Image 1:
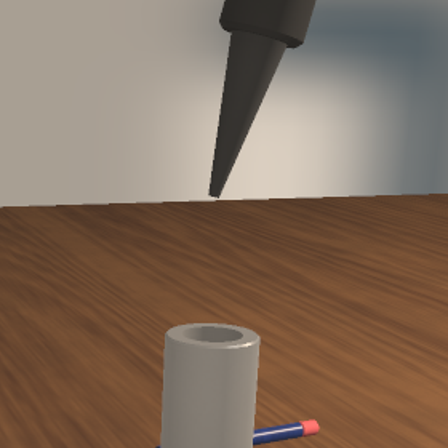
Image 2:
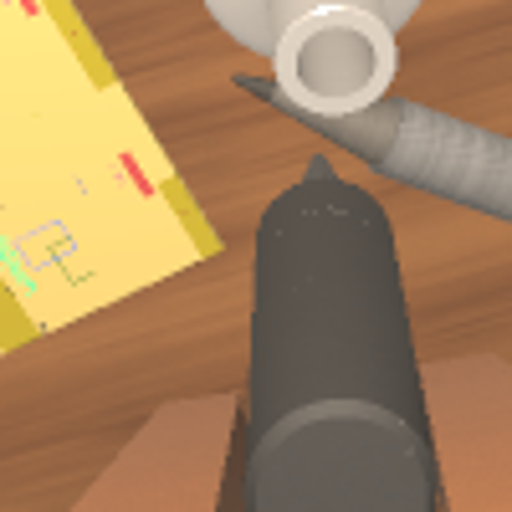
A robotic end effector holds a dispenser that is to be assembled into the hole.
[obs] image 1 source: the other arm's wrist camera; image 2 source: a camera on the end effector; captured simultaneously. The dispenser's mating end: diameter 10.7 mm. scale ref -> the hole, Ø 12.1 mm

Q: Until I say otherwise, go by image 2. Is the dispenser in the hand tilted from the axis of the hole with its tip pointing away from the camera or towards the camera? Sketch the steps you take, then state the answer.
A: If it were straight, the dispenser would be seen about 32° from end-on
It's seen about 18° from end-on
Its tail end leans 32 - 18 = 14° towards the camera, so its tip points away from the camera
=> away
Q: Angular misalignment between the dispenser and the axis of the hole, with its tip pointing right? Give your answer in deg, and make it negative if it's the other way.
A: 1
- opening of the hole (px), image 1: [212, 334]
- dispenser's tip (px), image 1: [213, 196]
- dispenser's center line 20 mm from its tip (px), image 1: [243, 91]
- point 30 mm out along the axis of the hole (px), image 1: [220, 178]
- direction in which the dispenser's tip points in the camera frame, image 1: [-0.25, 0.93, 0.27]
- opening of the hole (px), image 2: [336, 62]
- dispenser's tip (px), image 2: [318, 161]
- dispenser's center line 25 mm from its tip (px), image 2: [323, 227]
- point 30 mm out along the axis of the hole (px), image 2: [357, 172]
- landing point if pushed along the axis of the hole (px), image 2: [304, 67]
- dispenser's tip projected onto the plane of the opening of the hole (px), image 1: [206, 328]
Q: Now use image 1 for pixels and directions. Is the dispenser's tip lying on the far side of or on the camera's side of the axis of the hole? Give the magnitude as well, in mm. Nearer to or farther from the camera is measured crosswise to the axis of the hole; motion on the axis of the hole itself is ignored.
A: 4.7 mm to the far side
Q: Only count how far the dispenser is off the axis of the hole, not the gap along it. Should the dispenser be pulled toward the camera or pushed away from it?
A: pulled
